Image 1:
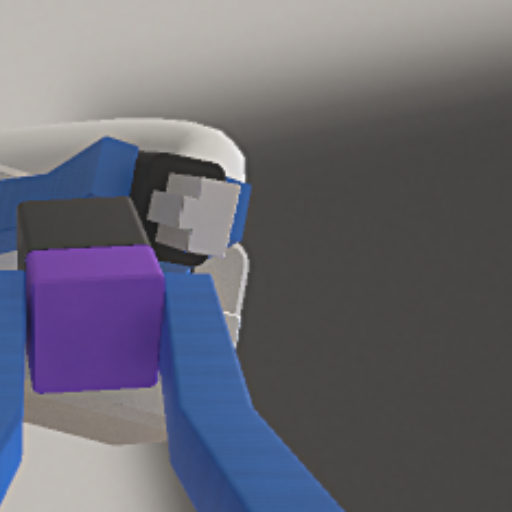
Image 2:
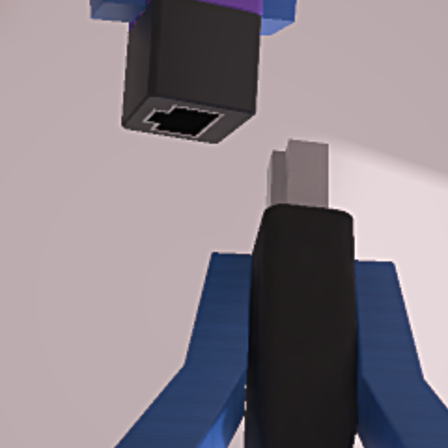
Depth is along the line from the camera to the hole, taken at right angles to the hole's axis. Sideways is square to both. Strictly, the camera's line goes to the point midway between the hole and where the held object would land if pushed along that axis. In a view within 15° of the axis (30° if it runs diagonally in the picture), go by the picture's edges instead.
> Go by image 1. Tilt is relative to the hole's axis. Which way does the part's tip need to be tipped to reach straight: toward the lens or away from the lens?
Away from the lens, by 16.2°.
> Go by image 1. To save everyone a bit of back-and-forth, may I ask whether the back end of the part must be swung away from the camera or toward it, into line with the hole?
Toward
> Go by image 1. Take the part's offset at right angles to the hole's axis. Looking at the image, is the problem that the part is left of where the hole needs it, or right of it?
It's right of it.
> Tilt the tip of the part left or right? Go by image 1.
Left
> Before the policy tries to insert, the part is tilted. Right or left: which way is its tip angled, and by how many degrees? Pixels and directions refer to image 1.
Right, 14.2 degrees
